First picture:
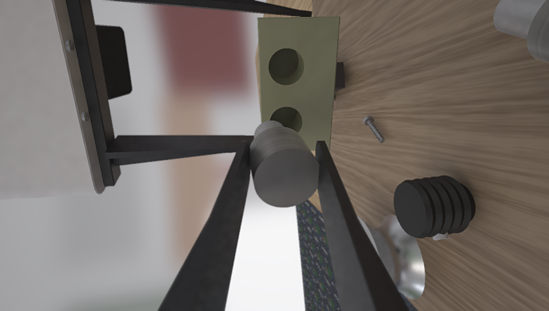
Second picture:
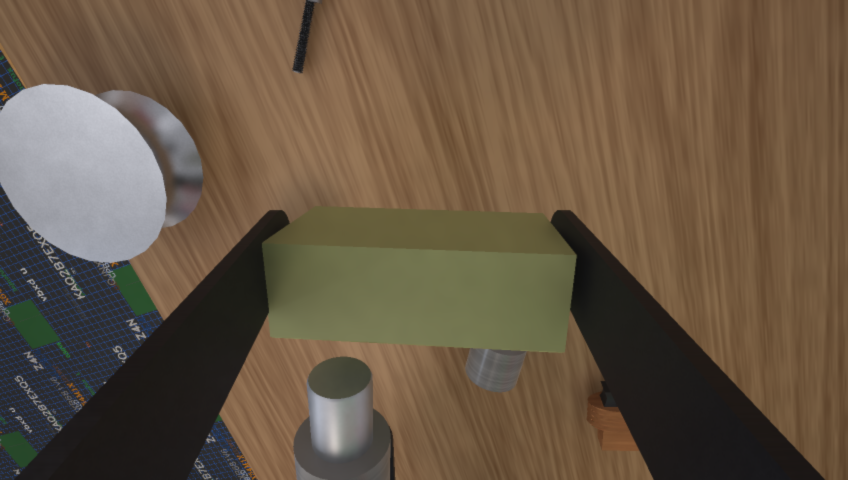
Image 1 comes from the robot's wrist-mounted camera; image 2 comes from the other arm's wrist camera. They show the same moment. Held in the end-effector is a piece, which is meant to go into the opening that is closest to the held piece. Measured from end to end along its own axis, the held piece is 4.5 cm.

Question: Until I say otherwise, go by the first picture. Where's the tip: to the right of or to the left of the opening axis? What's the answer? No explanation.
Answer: Left
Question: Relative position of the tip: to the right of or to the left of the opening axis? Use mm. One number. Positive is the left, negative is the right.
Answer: 10
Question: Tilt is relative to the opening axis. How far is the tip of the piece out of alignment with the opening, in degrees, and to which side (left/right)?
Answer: 6 degrees, left
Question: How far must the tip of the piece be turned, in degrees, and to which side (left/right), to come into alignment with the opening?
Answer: 6 degrees, right
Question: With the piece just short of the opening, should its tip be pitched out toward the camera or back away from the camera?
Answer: Back away from the camera
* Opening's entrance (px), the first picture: (286, 122)
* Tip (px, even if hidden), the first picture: (269, 135)
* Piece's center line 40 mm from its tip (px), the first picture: (285, 173)
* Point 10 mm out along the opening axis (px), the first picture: (287, 128)
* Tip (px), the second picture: (339, 376)
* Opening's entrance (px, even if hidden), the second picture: (355, 316)
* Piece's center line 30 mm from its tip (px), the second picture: (343, 455)
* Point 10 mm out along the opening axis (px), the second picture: (356, 347)
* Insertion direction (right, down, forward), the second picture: [0.02, -0.96, -0.29]
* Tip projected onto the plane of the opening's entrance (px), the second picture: (337, 333)
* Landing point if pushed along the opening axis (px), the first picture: (269, 127)
